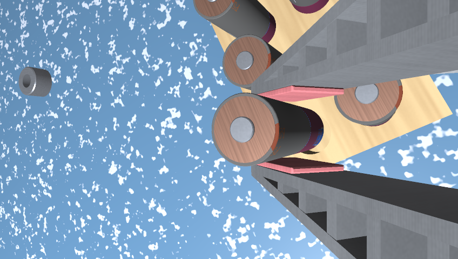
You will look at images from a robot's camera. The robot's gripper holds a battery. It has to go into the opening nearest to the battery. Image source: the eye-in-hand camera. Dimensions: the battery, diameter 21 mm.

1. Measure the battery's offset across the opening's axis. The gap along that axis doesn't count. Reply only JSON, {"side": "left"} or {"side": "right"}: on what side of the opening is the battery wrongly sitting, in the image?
{"side": "left"}
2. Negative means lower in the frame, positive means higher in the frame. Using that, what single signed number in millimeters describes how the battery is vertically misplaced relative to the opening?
+2.3 mm
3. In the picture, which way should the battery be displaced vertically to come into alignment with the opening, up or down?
Down
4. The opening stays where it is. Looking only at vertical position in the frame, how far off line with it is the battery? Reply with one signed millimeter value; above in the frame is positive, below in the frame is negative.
+2.3 mm
